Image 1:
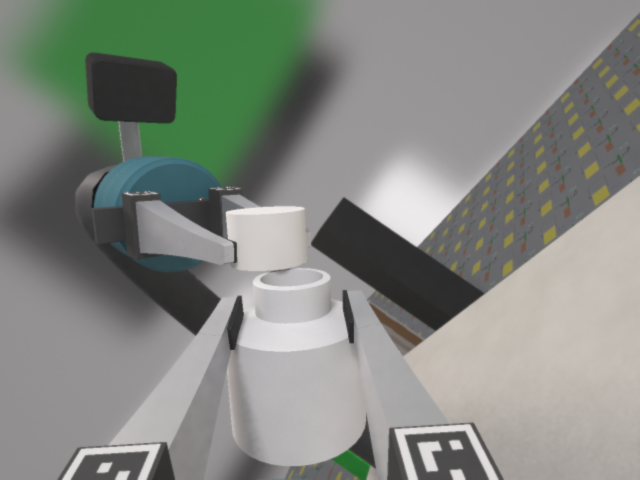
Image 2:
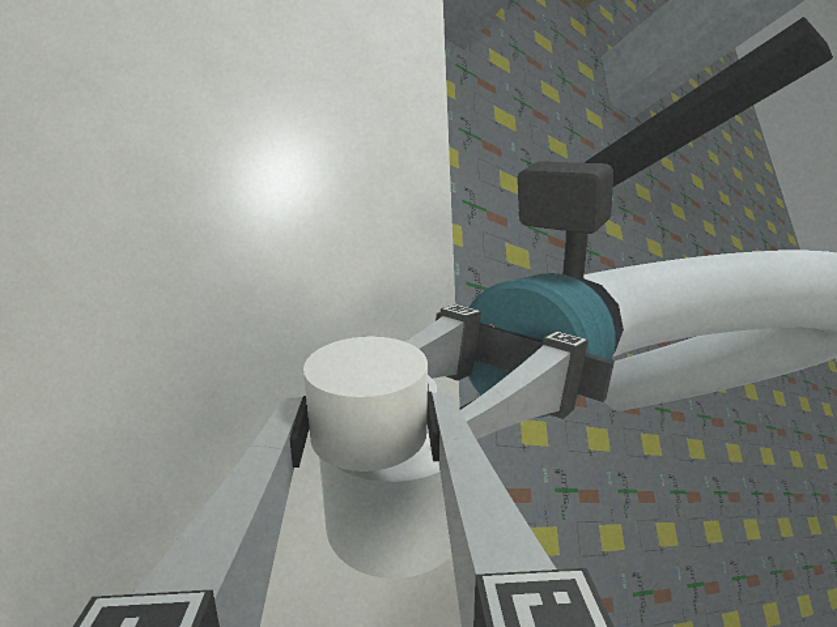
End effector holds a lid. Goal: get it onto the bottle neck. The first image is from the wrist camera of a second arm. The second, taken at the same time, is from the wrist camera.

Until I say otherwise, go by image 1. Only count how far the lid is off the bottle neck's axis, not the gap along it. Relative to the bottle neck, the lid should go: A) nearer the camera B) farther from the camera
A
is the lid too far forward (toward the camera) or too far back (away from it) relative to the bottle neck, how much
too far back, 28.2 mm
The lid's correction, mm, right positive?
9.7 mm
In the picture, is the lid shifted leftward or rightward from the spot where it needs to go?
It's shifted leftward.
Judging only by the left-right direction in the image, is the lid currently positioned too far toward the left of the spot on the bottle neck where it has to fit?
Yes
